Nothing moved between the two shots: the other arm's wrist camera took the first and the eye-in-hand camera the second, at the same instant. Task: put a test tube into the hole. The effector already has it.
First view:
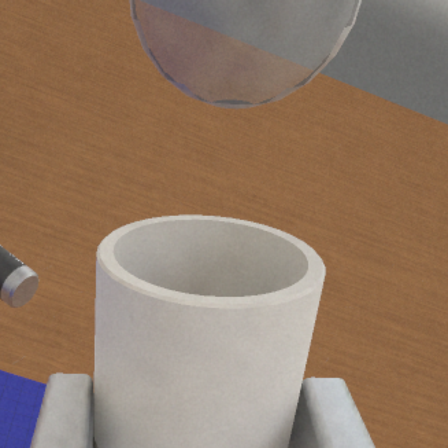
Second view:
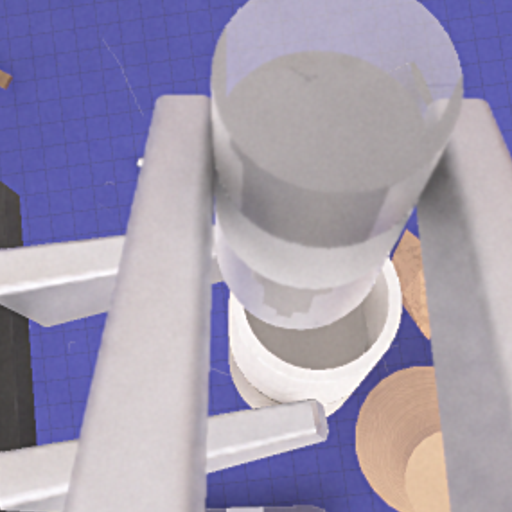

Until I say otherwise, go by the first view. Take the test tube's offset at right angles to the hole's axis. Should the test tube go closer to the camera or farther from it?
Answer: Farther
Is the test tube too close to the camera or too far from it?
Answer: Too close
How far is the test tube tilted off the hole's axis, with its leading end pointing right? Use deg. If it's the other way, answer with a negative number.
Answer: 1
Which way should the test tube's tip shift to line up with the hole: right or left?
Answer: Left
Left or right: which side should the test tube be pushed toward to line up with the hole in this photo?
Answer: left
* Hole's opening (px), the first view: (210, 253)
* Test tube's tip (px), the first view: (232, 104)
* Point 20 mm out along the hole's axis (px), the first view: (228, 95)
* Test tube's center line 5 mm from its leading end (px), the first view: (237, 55)
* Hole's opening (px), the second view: (315, 295)
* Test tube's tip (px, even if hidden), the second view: (293, 269)
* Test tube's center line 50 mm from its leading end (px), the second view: (323, 136)
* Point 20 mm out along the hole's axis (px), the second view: (326, 265)
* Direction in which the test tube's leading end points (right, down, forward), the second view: [0.02, 0.41, 0.91]
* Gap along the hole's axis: 20.2 mm
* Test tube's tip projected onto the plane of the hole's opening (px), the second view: (286, 299)
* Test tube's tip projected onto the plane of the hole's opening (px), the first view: (212, 270)
